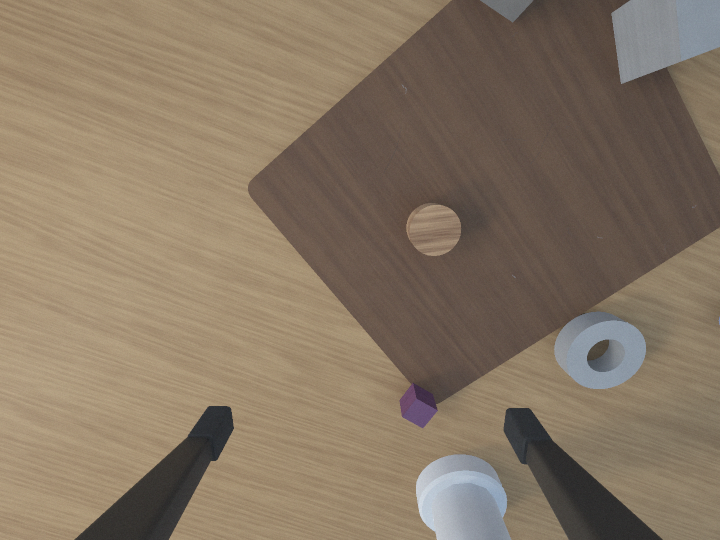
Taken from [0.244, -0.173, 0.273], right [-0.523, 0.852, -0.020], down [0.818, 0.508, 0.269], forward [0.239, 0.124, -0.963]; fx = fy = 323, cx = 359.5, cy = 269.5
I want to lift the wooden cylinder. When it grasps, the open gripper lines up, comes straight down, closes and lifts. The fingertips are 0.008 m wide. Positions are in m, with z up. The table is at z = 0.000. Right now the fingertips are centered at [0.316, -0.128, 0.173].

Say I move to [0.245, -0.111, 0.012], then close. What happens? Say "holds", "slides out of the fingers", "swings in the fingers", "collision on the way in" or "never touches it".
holds
